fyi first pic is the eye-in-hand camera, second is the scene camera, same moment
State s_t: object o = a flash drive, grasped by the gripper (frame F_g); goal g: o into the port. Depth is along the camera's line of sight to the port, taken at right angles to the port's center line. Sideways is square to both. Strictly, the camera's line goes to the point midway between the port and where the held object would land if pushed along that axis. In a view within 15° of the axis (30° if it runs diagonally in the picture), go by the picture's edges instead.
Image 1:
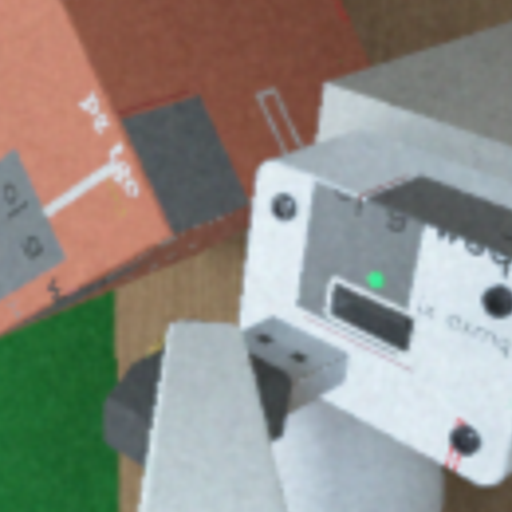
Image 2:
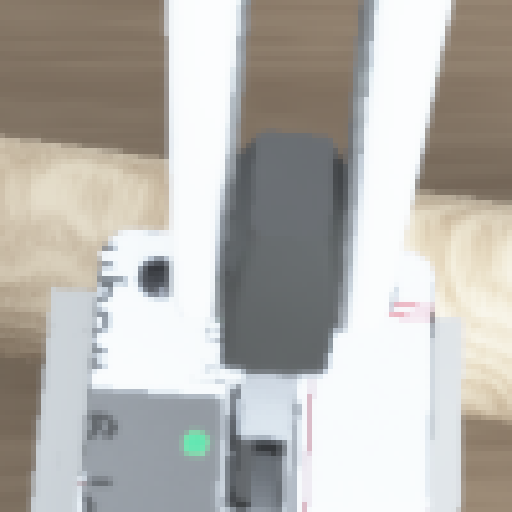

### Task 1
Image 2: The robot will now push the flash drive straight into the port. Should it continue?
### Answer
Yes. It's lined up and straight, so guide it straight in.
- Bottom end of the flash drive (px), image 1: [309, 348]
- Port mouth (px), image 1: [370, 316]
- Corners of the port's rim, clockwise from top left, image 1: [333, 280], [415, 318], [408, 354], [328, 314]
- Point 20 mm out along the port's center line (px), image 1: [267, 369]
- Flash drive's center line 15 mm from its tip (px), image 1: [226, 390]
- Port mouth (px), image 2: [256, 448]
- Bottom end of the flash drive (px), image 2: [267, 378]
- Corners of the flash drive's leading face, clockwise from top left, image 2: [244, 316], [296, 320], [290, 441], [236, 437]
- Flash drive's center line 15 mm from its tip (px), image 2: [279, 285]
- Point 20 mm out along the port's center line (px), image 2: [272, 331]
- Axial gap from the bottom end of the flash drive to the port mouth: 12.2 mm
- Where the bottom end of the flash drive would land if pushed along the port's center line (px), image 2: [257, 449]
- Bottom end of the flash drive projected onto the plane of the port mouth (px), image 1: [370, 317]
